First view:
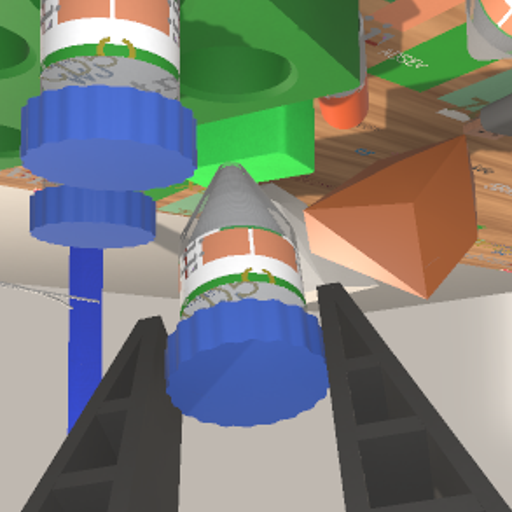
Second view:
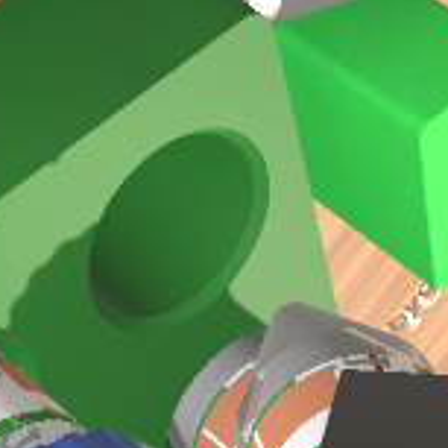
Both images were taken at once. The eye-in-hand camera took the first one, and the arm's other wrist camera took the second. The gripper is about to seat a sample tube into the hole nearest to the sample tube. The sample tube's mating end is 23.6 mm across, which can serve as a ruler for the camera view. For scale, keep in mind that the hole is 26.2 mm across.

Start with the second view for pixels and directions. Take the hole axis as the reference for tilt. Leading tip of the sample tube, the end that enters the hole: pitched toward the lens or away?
Away
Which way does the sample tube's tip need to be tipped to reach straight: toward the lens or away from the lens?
Toward the lens, by 27°.
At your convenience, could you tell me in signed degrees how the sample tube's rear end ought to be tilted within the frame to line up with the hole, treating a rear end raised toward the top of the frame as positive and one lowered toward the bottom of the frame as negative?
+14°
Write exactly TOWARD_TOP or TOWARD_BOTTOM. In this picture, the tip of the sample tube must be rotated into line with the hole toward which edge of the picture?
TOWARD_BOTTOM
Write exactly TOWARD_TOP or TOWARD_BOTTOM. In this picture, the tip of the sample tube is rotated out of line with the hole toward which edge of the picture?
TOWARD_TOP
